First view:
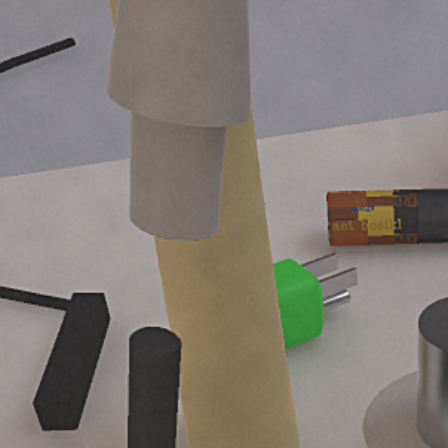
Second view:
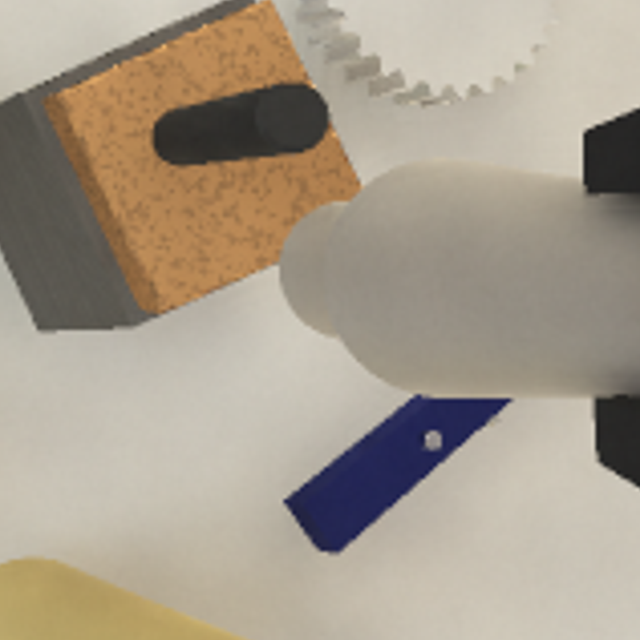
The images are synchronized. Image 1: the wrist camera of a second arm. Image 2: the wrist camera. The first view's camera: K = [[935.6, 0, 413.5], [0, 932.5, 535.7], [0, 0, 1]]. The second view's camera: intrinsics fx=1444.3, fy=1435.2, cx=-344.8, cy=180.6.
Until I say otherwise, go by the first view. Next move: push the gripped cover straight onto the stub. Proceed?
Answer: Not yet. Move the gripped cover 2.4 mm left and 18.4 mm towards the camera. Then push it straight on.

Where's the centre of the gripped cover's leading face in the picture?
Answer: (174, 222)

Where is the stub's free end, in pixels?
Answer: (155, 336)

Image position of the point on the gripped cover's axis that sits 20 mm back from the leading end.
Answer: (179, 110)

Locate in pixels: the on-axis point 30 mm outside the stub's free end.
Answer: (162, 170)

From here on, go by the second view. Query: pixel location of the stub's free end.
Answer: (295, 117)

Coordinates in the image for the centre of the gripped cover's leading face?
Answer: (349, 270)

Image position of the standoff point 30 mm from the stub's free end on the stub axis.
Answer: (411, 96)

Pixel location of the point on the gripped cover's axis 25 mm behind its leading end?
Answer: (462, 279)

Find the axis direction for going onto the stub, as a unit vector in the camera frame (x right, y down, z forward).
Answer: [0.04, 0.03, 1.00]

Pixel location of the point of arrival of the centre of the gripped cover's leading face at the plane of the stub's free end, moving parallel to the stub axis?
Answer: (300, 266)

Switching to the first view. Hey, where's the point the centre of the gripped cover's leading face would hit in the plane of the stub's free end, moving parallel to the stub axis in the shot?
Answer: (171, 290)
